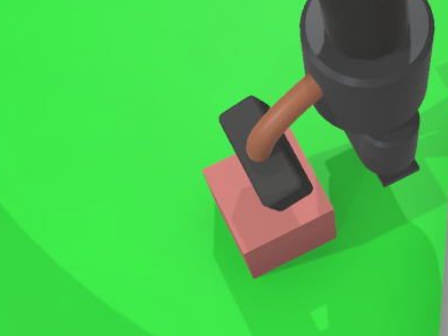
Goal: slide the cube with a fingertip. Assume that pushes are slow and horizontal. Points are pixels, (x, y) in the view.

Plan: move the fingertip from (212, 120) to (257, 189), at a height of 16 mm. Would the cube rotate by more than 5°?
No.

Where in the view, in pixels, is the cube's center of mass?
(271, 204)

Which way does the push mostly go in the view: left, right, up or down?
down
